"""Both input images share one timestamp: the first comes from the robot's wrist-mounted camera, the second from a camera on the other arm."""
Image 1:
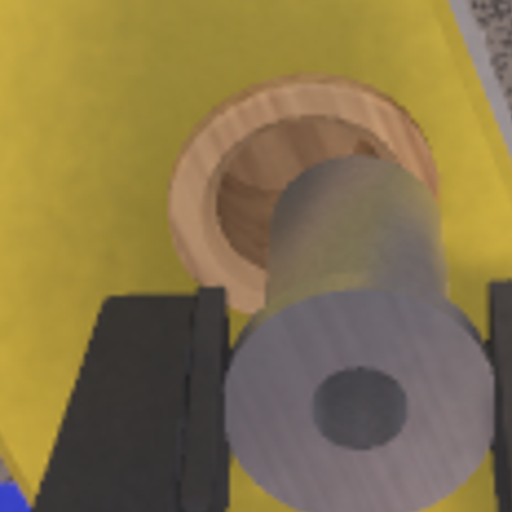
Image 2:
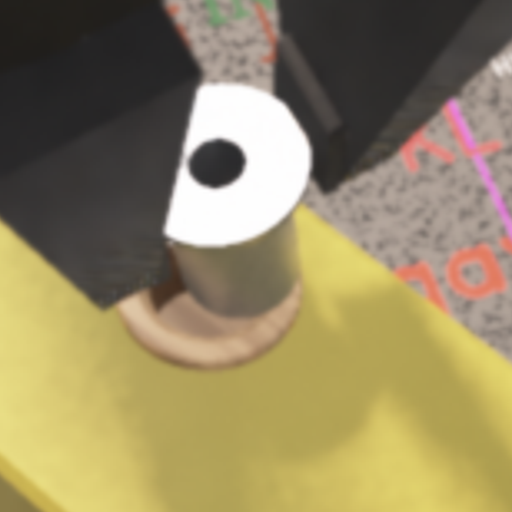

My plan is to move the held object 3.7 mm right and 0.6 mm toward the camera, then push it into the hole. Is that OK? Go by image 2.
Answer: No. That move goes the wrong way. Swing the held object's back end 7.6° right and 2.7° away from the camera, pivoting on its tip. Move the held object 3.7 mm left and 0.6 mm toward the camera. Then guide it straight in.
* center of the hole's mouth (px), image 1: (306, 208)
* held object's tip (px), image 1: (356, 232)
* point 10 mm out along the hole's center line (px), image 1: (323, 281)
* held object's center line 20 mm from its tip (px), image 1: (359, 391)
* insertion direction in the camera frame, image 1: [-0.14, -0.35, 0.93]
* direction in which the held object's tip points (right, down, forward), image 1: [0.00, -0.34, 0.94]
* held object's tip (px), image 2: (241, 265)
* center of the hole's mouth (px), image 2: (208, 278)
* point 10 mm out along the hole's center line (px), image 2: (208, 232)
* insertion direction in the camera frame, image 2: [0.00, 0.43, 0.90]
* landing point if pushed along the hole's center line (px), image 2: (241, 274)
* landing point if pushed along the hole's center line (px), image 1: (352, 218)
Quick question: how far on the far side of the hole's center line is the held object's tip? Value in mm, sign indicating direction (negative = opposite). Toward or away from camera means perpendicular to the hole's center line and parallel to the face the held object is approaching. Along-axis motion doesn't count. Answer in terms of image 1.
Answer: 1.9
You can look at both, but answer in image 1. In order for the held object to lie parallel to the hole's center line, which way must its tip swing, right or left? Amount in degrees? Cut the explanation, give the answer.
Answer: left, 7.5°
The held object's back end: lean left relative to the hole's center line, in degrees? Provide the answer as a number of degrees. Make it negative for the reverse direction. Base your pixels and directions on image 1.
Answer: 7.5
